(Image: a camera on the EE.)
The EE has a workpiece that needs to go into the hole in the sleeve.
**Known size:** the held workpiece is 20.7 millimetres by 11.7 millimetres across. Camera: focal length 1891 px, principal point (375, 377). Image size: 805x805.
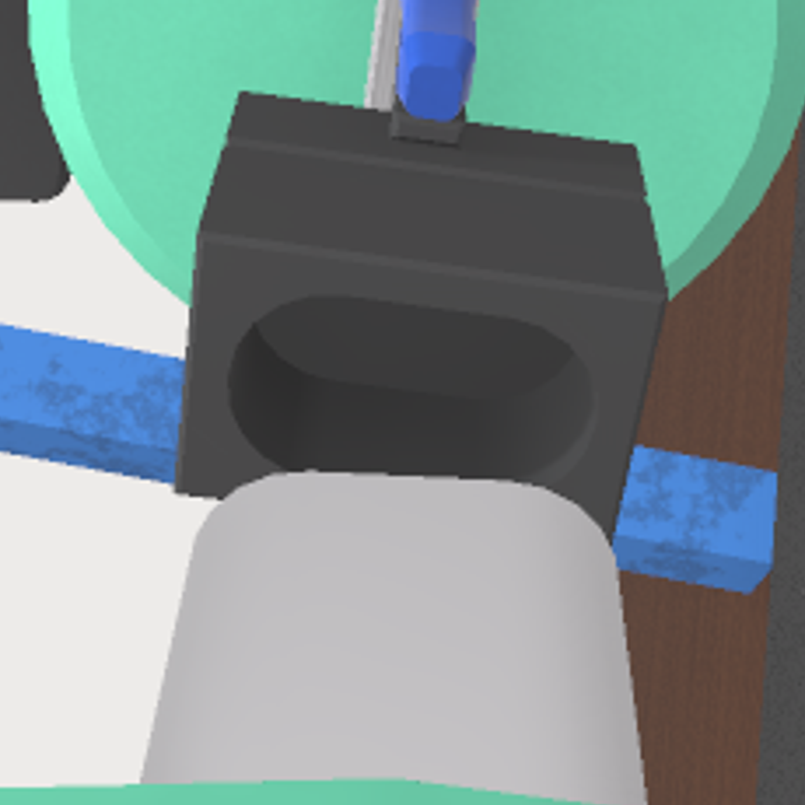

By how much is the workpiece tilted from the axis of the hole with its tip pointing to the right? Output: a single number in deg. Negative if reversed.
0

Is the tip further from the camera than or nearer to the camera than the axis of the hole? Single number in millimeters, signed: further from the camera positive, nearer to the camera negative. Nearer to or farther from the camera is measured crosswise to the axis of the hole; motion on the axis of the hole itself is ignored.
0.0

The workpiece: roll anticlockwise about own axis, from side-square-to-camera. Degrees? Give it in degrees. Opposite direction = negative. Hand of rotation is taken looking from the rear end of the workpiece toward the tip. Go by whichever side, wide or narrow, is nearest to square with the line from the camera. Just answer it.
0

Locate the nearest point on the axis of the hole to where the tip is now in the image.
(403, 579)

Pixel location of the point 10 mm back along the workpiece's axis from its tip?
(397, 710)

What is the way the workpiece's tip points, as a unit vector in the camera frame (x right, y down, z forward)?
[0.04, -0.48, 0.88]

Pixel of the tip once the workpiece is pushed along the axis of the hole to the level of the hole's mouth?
(412, 400)

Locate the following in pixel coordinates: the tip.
(403, 579)

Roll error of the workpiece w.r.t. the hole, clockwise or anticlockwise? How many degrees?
Anticlockwise, 5 deg

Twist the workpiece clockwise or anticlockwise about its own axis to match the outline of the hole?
Clockwise

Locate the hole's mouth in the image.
(412, 401)

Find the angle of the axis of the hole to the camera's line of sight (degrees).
29 deg

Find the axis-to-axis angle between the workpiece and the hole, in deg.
0 deg
